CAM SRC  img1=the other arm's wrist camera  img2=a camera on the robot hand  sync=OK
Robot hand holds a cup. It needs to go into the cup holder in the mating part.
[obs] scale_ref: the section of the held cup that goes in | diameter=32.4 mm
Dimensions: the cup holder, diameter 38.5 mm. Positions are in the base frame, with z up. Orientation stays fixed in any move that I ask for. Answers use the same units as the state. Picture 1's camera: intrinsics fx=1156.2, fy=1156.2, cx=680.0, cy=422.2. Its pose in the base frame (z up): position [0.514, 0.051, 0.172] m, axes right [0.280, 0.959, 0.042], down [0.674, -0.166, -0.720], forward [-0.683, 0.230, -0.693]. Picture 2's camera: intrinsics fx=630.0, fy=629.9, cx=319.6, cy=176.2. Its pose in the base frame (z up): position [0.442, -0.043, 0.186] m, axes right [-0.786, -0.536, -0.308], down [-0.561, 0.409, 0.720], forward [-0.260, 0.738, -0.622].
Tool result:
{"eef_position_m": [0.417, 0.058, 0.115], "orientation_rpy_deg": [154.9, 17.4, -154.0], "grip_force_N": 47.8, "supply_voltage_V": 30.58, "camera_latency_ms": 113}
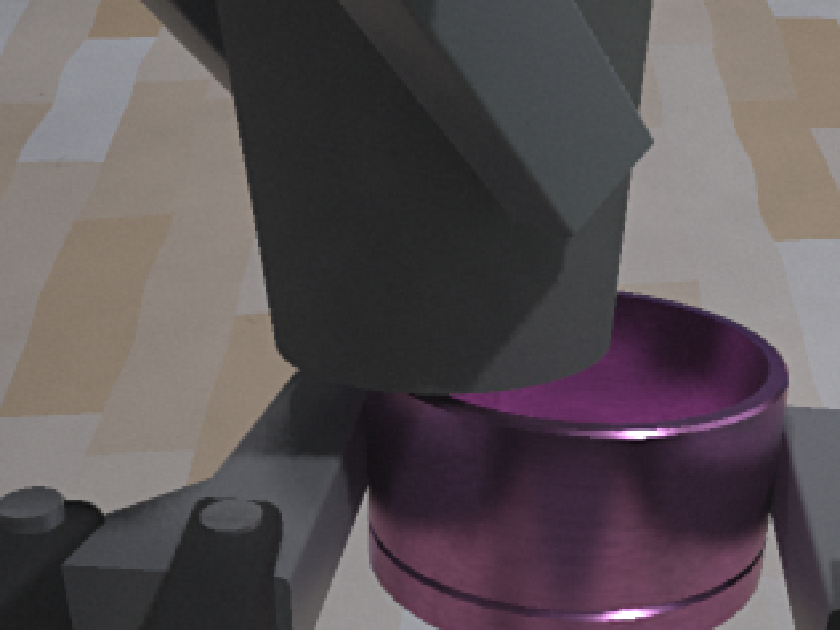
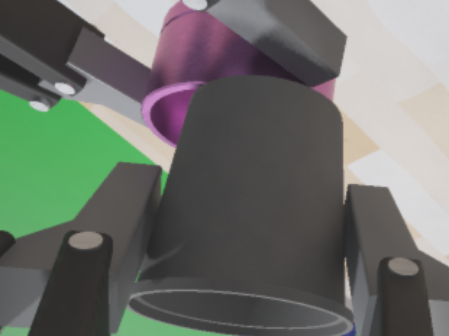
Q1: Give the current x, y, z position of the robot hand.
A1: [0.417, 0.058, 0.115]

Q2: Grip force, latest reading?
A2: 47.8 N

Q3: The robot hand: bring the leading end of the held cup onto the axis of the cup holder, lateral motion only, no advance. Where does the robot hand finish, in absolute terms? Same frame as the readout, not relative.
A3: [0.419, 0.071, 0.113]
